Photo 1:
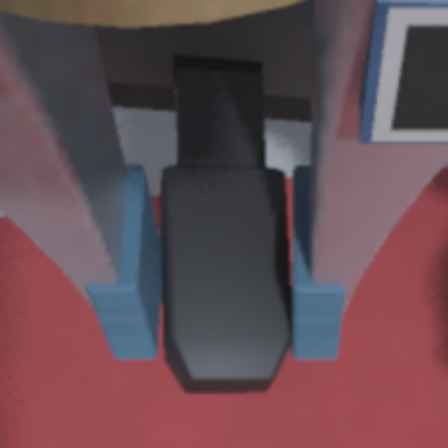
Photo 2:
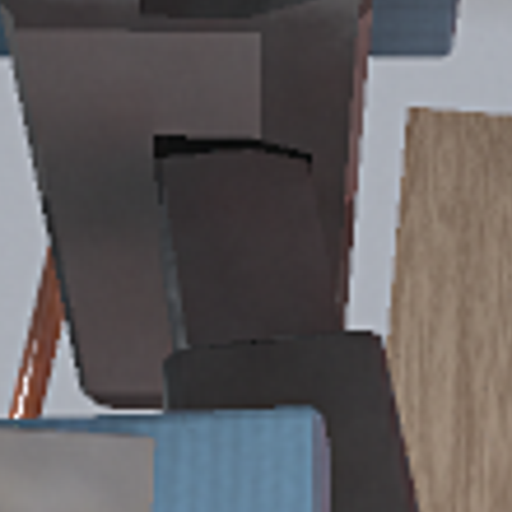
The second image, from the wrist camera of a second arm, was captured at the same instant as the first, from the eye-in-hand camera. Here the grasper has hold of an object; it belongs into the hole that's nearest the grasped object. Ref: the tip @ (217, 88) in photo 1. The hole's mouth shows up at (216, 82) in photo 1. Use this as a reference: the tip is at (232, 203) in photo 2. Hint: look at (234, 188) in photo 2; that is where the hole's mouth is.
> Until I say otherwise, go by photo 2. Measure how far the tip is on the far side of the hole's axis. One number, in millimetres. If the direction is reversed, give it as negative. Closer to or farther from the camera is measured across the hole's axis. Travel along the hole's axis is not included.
0.0
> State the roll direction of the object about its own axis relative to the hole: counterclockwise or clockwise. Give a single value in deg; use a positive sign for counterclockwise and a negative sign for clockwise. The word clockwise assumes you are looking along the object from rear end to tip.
-3
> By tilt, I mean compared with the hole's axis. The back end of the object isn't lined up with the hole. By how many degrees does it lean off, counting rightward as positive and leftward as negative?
+9°
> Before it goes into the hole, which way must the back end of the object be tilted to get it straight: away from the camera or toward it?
The back end must be tilted 4° away from the camera.
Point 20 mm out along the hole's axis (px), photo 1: (213, 184)
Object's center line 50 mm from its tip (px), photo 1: (228, 380)
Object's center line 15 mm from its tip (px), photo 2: (262, 379)
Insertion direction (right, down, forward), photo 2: [-0.01, -0.88, 0.47]
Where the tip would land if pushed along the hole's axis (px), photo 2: (232, 188)
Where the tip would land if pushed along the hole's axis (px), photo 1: (217, 81)
